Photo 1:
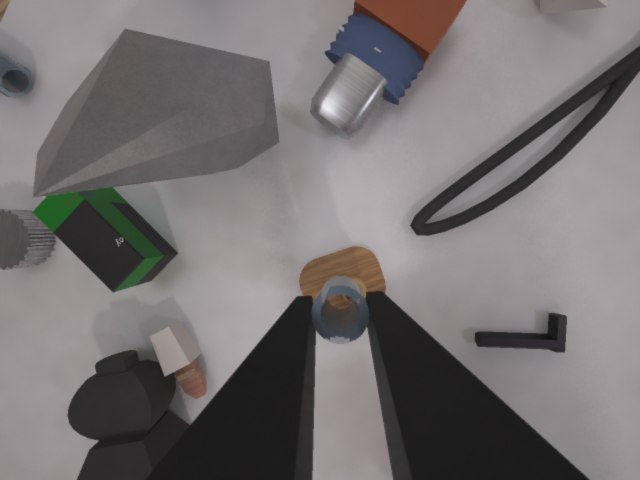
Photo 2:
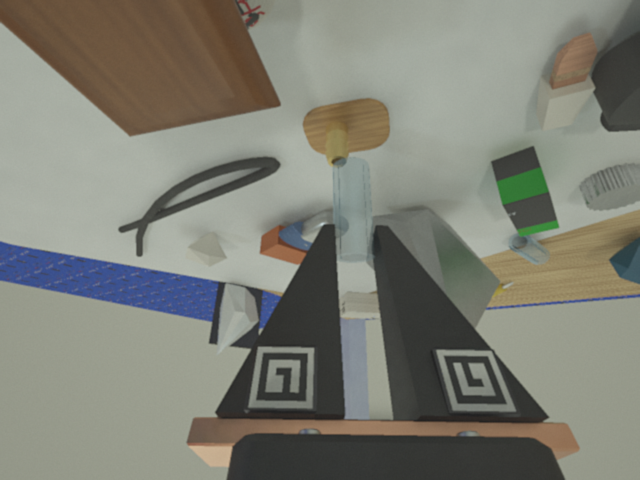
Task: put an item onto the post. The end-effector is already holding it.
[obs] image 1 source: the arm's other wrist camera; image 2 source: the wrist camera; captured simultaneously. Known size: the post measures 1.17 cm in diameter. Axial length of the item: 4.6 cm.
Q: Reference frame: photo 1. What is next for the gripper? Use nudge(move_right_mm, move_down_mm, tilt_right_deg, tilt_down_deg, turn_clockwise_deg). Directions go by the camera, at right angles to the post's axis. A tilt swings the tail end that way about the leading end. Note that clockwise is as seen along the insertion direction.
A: nudge(6.6, -0.3, 2, 5, 0)

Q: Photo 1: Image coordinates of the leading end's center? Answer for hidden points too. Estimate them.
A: (340, 295)

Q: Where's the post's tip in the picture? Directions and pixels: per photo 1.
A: (355, 293)

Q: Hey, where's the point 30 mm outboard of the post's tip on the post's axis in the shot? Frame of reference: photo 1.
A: (361, 311)

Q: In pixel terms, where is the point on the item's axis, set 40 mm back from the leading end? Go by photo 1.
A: (340, 311)

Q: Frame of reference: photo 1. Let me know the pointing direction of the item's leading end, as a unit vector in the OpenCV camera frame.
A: [0.07, 0.05, 1.00]

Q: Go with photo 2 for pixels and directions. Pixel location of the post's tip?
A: (337, 161)

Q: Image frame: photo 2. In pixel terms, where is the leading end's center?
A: (350, 167)

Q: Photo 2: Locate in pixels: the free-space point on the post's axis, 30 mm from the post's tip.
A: (337, 215)

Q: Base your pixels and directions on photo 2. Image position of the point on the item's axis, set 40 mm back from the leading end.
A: (353, 245)

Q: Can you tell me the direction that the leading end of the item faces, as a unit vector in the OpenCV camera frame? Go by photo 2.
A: [0.00, -0.95, 0.32]

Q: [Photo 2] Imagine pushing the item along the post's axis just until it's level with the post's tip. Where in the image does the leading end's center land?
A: (350, 162)

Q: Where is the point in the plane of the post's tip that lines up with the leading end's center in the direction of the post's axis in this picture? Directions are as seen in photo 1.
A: (340, 294)
